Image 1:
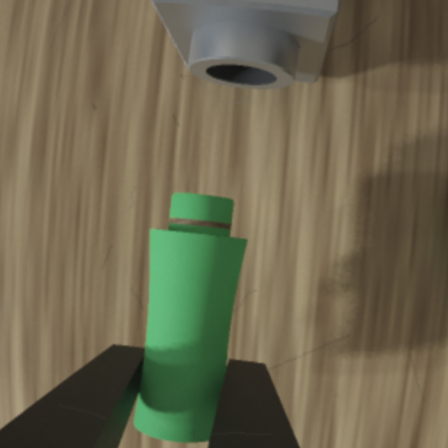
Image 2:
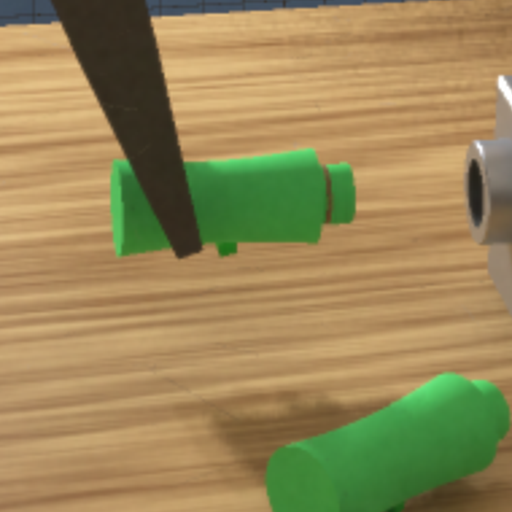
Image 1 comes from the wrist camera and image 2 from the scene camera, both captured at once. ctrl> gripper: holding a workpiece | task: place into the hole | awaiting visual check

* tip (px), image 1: (203, 196)
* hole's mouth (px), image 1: (241, 75)

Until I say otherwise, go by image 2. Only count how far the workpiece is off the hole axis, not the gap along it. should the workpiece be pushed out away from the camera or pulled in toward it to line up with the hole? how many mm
pulled in toward the camera, 4 mm

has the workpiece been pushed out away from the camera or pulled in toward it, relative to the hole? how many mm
pushed out away from the camera, 4 mm
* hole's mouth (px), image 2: (475, 193)
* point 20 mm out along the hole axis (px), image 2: (389, 198)
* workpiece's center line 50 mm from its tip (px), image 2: (126, 207)
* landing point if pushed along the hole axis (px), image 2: (470, 185)
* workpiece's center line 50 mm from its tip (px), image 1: (180, 416)
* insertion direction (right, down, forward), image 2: [0.96, -0.03, 0.29]
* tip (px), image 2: (350, 193)

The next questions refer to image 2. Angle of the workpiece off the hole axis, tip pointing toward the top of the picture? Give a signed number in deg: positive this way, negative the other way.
0
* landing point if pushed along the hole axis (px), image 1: (220, 73)

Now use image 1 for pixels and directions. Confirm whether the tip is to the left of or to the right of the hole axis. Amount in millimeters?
left, 5 mm

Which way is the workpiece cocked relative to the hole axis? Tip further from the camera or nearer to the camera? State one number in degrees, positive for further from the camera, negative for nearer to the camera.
0
